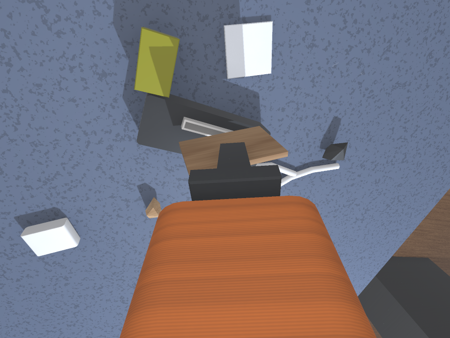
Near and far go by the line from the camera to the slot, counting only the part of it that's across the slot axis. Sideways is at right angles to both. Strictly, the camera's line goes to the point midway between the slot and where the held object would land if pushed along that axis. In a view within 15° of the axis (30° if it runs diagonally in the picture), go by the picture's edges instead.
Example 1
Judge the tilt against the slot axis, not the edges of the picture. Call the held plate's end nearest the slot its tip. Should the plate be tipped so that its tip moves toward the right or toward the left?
Its tip should move toward the right.

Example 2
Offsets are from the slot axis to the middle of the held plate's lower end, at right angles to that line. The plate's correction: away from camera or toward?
Away from the camera.

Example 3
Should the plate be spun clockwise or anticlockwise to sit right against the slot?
clockwise

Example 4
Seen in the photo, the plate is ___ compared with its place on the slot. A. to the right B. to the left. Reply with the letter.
B

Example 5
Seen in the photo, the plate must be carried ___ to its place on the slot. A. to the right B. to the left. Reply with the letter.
A

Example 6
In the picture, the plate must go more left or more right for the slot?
More right

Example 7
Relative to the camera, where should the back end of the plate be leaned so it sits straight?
Toward the camera

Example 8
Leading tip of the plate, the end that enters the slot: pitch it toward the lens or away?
Away
